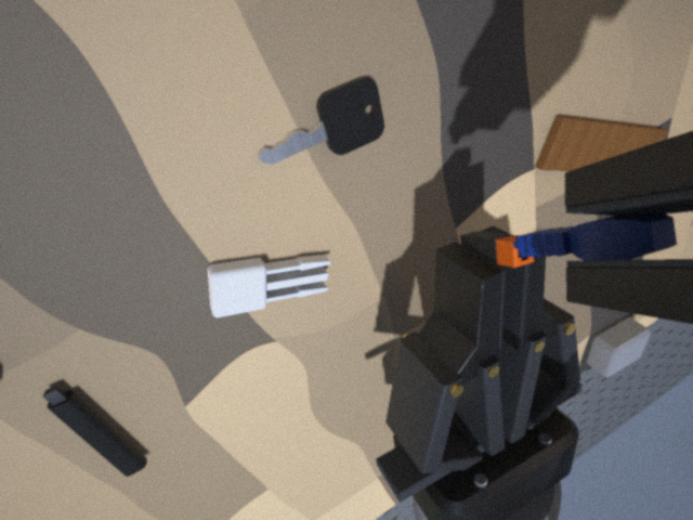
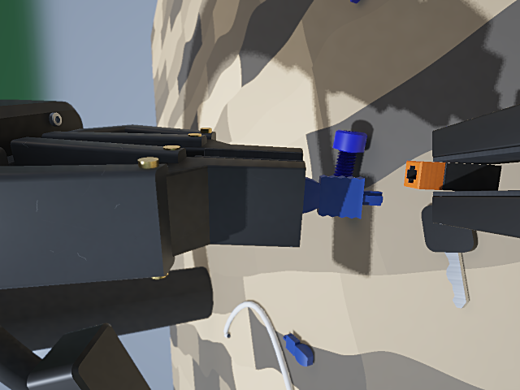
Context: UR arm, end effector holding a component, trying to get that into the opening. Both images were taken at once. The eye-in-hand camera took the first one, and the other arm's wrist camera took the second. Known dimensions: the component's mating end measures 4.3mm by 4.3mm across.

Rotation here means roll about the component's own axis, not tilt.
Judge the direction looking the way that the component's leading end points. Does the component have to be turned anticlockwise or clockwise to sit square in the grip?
Clockwise
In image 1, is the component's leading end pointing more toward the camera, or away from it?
Away
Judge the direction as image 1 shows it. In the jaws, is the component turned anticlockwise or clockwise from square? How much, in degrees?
Anticlockwise, 11°
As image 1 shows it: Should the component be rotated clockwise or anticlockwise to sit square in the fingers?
Clockwise
